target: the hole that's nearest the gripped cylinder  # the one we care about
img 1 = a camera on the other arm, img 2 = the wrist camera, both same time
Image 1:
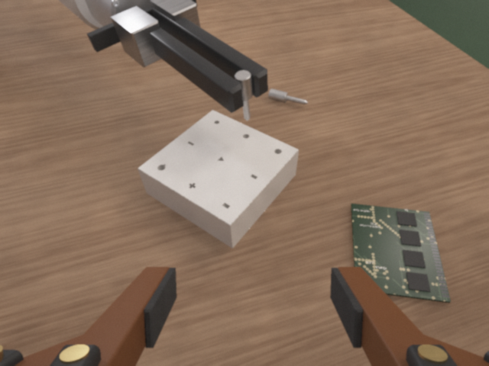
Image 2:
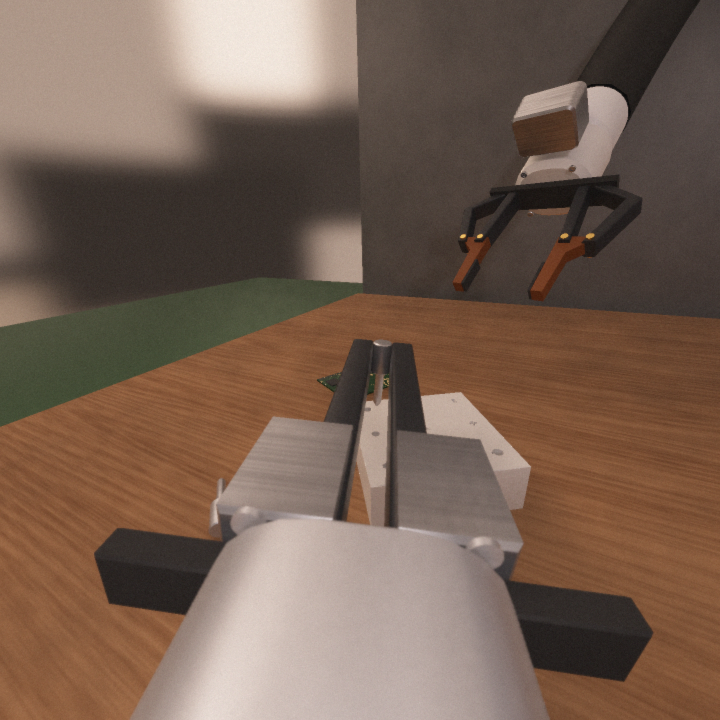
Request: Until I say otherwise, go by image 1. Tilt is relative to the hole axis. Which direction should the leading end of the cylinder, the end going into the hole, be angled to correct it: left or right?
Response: left
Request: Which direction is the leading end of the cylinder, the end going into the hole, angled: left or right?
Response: right
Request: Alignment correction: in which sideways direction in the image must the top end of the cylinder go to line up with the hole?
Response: Right
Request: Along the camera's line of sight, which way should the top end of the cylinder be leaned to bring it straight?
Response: Away from the camera
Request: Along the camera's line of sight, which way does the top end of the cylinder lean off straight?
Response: Toward the camera
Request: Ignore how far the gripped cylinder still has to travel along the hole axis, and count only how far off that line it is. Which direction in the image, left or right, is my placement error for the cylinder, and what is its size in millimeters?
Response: Right, 1 mm
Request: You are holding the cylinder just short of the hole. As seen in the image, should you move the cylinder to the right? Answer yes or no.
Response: No
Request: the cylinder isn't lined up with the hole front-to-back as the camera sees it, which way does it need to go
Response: back, away from the camera
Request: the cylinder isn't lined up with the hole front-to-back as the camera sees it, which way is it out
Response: forward, toward the camera
